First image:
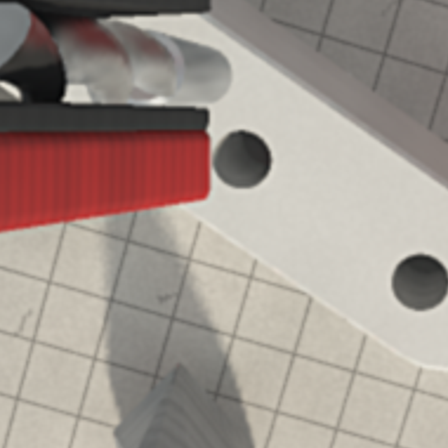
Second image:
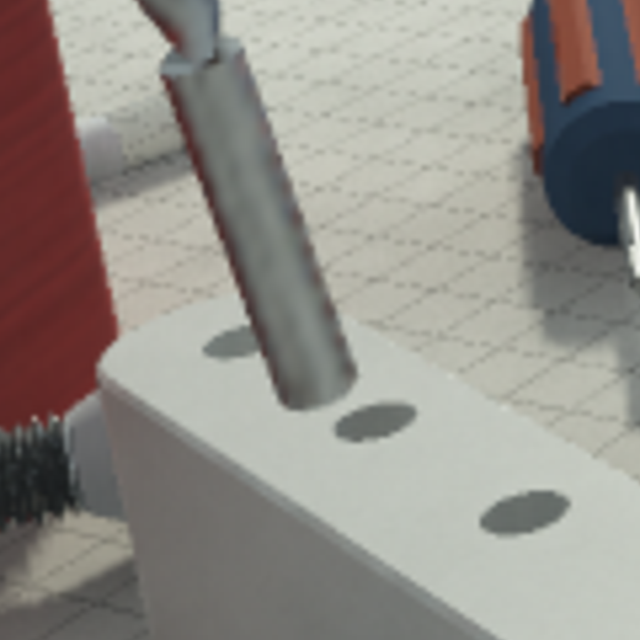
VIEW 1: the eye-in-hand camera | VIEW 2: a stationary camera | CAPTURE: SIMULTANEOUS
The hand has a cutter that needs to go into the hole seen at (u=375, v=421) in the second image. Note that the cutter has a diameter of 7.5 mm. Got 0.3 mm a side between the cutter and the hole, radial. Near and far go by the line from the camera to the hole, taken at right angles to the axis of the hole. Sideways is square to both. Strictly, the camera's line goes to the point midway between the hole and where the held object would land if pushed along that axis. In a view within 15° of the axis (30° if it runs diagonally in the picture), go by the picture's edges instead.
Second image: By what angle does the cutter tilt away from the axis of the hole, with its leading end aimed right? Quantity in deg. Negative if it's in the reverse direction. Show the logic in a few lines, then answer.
Leading end at (321, 394)
30 mm back along its center line: (221, 117)
If it were straight, that would be at (263, 101)
The difference has a component of 44.2 px left
At about 11.6 px/mm, that's 44.2 / 11.6 = 3.8 mm
Its tail end leans asin(3.8 / 30) = 7° that way, so its leading end points right
=> +7
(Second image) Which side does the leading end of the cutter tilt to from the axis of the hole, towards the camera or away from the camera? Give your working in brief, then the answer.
If it were straight, the cutter would be seen about 66° from end-on
It's seen about 64° from end-on
Its tail end leans 66 - 64 = 2° towards the camera, so its leading end points away from the camera
=> Away
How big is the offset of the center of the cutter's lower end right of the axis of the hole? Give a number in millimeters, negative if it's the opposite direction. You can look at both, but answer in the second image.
-4.4
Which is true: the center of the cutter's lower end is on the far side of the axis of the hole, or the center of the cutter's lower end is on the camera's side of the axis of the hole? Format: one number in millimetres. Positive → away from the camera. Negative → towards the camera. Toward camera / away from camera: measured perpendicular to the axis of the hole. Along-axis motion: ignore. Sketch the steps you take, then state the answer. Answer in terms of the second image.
The second image: leading end at (321, 394), hole at (375, 421)
The first image: leading end at (202, 75), hole at (242, 159)
Let g be the gap along the axis, d the offset away from the second image's camera, and s the offset to the right in the second image
s ≈ -4.4 mm
In the second image it looks 3.7 mm out along the axis: 0.91 g + 0.42 d = 3.7
In the first image it looks -11.4 mm across the axis (down is positive): 1.0 d - 0.09 s = -11.4
Solving: g = 9.5 mm, d = -11.8 mm
=> -11.8
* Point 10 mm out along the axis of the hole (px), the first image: (225, 172)
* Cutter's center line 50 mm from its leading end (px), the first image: (110, 65)
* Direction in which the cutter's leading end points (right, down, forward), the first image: [-0.10, -0.02, 0.99]
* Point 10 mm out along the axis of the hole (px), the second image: (357, 330)
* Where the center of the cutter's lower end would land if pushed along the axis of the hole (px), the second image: (338, 484)
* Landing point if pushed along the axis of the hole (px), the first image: (219, 69)
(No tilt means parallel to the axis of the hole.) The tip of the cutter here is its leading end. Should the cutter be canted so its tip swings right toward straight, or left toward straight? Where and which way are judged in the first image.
Right
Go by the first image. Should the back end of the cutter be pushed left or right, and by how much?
Left, 5°
